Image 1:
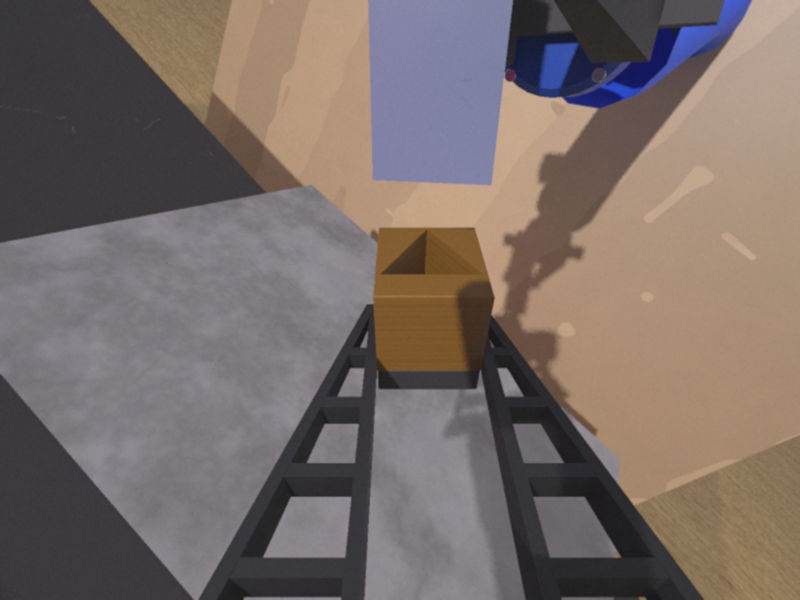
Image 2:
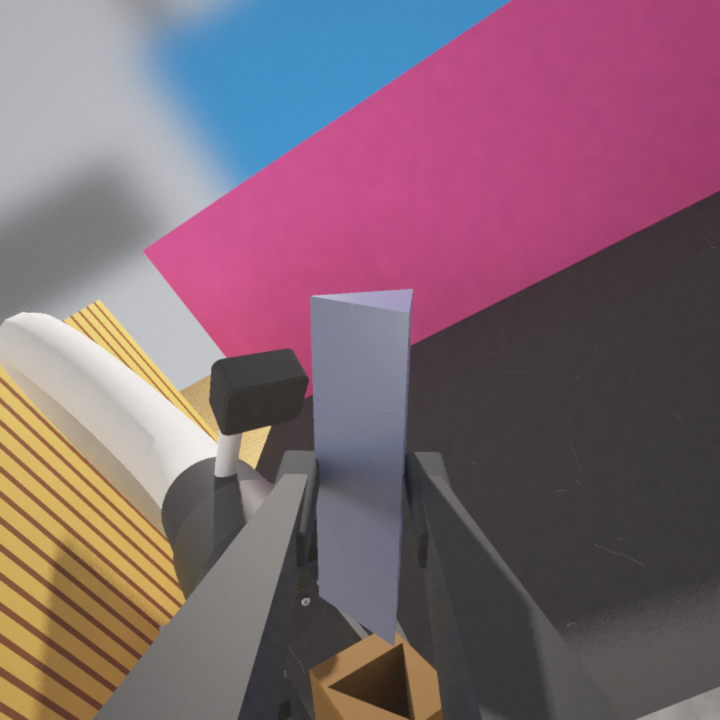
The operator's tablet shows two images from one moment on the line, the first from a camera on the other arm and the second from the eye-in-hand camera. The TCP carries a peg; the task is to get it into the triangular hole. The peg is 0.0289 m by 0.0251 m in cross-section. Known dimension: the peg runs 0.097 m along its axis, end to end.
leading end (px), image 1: (434,176)
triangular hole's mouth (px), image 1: (430,257)
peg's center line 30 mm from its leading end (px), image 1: (440,38)
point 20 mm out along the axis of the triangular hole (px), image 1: (433,197)
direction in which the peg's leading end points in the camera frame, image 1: [-0.01, 0.88, 0.47]
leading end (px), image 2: (371,602)
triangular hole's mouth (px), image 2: (381,681)
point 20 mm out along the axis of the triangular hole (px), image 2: (375,626)
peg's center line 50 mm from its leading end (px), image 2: (373,464)
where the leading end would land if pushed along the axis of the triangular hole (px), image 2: (378,676)
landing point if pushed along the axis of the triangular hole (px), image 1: (429,261)

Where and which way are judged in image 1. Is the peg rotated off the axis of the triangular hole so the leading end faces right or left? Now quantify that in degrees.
right, 1°

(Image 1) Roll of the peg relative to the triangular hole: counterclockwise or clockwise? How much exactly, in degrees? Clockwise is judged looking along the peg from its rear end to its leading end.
clockwise, 10°

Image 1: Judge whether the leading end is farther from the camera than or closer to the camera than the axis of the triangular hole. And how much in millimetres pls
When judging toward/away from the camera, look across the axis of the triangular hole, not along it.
closer, 2.2 mm

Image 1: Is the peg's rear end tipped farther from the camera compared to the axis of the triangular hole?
yes

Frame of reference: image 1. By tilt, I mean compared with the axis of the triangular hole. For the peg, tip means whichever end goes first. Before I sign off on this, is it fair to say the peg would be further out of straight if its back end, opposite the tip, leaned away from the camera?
Yes
